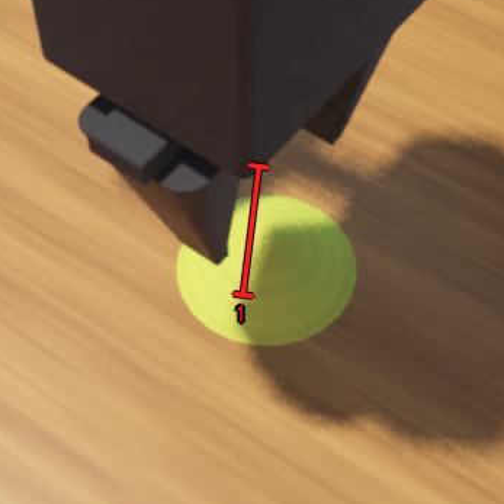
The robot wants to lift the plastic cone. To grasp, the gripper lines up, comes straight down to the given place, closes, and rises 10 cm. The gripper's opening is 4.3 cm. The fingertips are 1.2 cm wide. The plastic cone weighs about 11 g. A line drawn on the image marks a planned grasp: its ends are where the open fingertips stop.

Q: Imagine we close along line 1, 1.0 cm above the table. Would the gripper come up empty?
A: Yes
